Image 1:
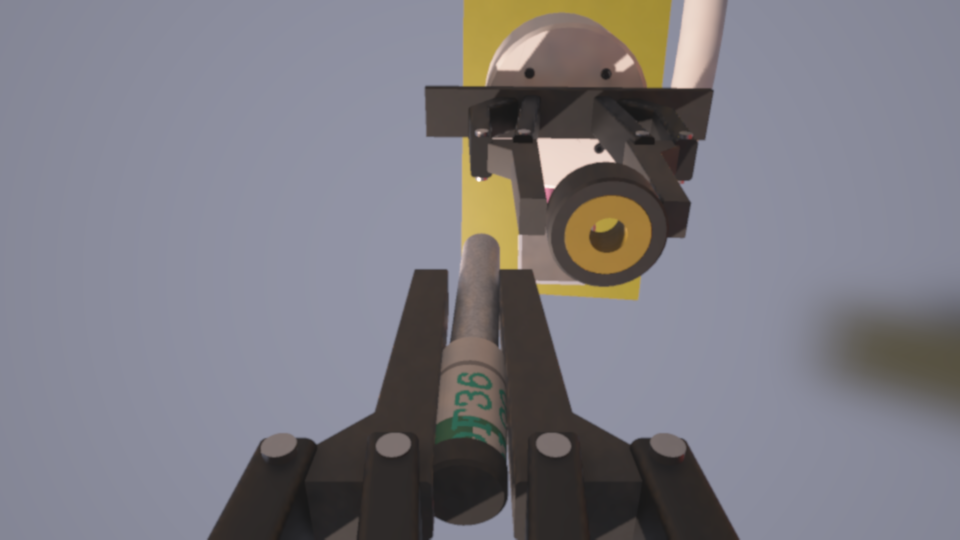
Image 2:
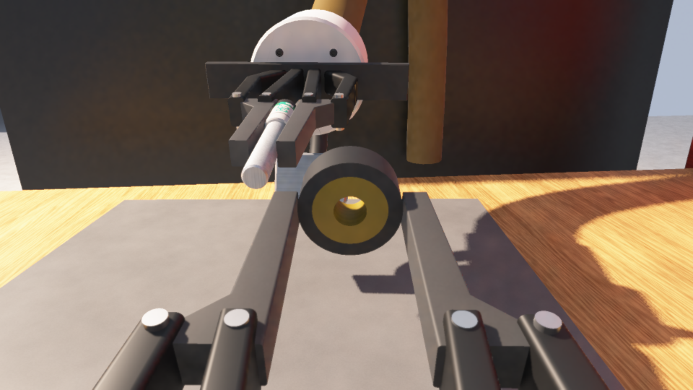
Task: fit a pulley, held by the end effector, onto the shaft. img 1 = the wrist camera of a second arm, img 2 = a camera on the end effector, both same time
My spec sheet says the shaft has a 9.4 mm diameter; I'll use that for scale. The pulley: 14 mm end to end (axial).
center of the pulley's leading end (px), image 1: x=608, y=235
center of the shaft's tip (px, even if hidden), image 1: x=481, y=249
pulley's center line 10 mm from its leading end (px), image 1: x=603, y=221
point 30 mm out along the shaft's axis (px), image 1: x=484, y=206
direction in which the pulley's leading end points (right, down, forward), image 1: [-0.05, 0.46, -0.89]
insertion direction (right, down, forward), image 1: [-0.04, 0.46, -0.89]
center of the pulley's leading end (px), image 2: x=350, y=190
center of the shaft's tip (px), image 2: x=254, y=177
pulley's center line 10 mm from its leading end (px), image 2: x=350, y=205
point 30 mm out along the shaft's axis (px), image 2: x=233, y=221
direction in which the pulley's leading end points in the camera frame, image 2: [0.02, -0.46, 0.89]
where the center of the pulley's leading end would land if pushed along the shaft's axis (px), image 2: x=350, y=179
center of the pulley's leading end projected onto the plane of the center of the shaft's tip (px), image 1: x=613, y=249
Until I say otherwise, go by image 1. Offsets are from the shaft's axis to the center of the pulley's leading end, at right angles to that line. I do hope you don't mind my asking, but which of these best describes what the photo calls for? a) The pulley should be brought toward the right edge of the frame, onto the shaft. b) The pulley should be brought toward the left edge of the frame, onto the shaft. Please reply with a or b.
b
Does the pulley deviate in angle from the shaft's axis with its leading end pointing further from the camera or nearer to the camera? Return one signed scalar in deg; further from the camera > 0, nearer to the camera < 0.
0
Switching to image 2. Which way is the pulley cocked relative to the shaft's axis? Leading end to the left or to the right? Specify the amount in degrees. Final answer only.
0°
